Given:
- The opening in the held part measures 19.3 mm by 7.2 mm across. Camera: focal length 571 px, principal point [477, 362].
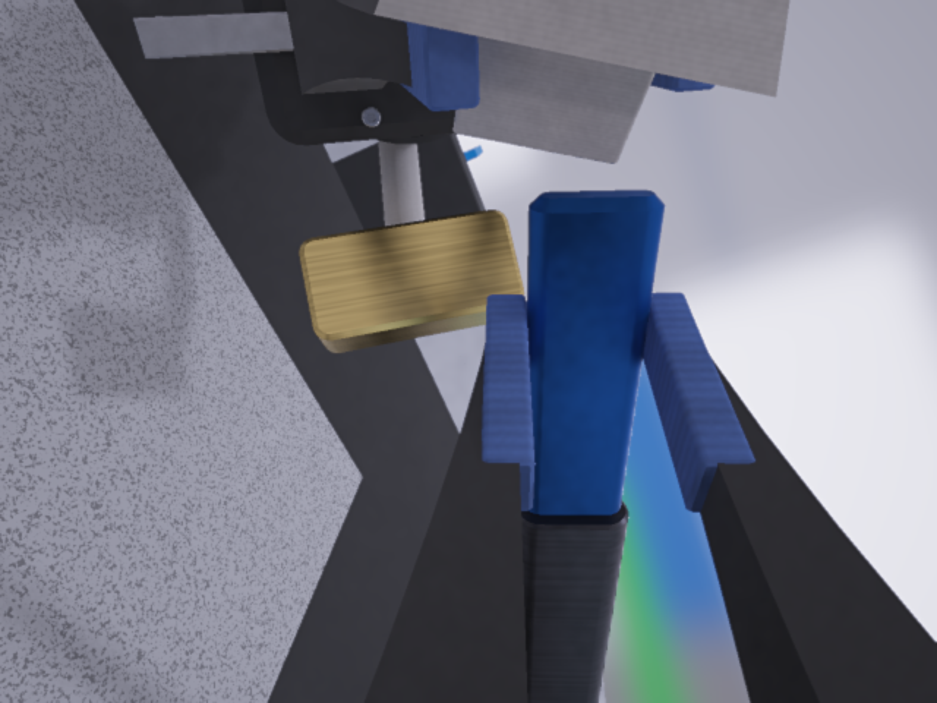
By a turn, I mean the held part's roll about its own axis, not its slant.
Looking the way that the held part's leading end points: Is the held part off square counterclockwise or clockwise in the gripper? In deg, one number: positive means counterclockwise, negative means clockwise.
-18

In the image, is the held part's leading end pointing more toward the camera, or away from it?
Away

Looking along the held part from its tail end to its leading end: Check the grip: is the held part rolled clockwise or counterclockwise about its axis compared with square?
Clockwise

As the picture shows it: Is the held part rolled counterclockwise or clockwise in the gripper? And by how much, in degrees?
Clockwise, 18 degrees

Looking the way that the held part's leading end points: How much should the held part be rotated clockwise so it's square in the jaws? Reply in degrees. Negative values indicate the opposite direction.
-18
